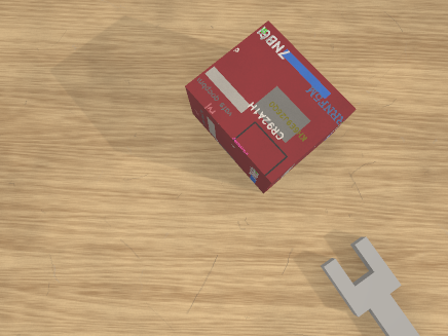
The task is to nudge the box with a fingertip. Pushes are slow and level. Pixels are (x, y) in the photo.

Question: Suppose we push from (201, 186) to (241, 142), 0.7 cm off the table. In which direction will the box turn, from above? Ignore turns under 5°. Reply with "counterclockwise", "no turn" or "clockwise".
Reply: no turn
